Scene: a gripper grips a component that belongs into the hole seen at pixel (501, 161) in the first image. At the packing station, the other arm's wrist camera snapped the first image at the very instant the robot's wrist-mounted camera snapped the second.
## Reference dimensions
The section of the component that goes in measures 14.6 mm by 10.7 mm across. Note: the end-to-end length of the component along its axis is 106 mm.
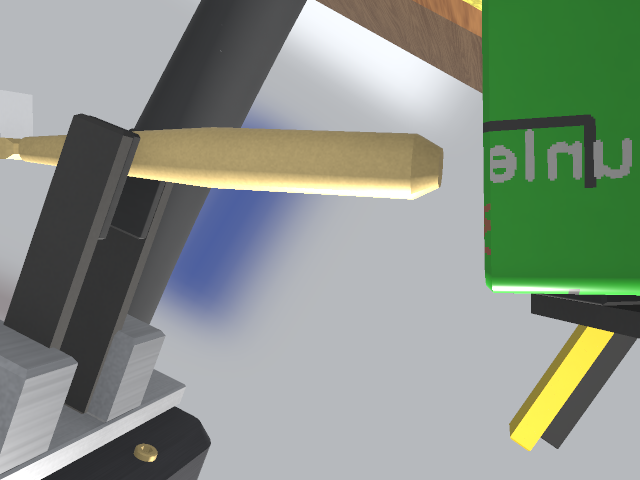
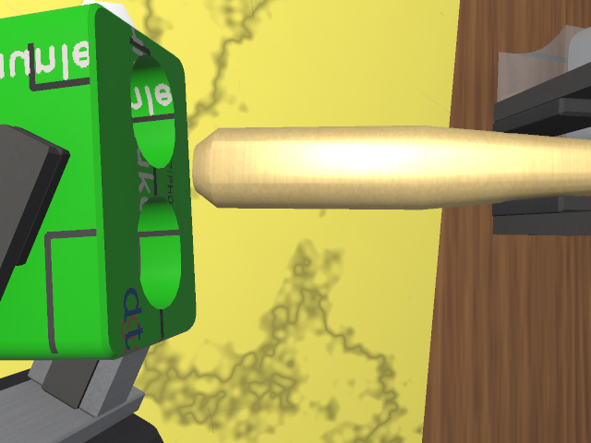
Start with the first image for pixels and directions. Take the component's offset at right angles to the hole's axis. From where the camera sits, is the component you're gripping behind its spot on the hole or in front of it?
In front
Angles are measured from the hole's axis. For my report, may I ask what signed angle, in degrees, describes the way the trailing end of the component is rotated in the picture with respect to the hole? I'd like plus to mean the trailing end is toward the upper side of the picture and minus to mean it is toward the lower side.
+5.3°
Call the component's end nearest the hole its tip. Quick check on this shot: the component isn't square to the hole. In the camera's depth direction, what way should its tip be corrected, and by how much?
Toward the camera, 3.4°
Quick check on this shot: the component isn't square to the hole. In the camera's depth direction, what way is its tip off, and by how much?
Away from the camera, 3.4°
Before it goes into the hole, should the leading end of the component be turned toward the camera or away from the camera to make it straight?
toward
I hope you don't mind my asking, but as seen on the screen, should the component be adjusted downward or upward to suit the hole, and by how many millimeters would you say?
Upward, 1 mm
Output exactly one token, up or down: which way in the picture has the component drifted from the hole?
down
